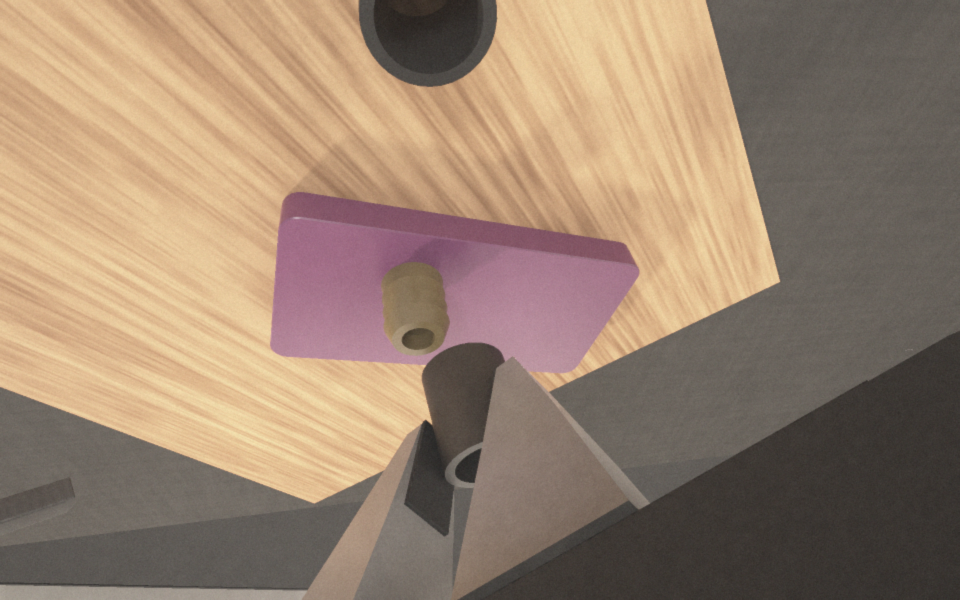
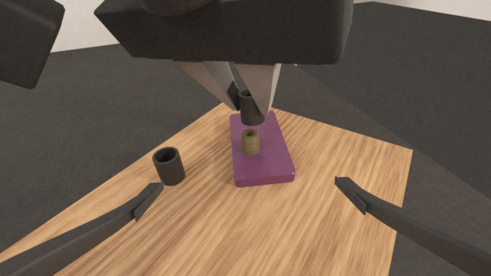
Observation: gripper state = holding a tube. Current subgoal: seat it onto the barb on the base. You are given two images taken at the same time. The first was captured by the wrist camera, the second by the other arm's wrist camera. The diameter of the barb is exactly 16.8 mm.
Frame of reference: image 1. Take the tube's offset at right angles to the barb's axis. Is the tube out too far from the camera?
Yes
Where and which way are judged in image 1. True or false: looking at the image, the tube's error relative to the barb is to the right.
True
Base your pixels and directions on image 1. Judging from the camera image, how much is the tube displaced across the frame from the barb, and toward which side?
9.9 mm toward the right
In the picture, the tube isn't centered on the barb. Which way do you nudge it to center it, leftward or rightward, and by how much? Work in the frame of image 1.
Leftward, 9.9 mm
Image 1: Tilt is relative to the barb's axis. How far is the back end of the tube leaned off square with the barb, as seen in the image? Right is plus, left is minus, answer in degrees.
6.0°
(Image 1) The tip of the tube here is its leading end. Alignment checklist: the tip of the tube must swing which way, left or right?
right
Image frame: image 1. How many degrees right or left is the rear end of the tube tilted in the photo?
6.0° right.
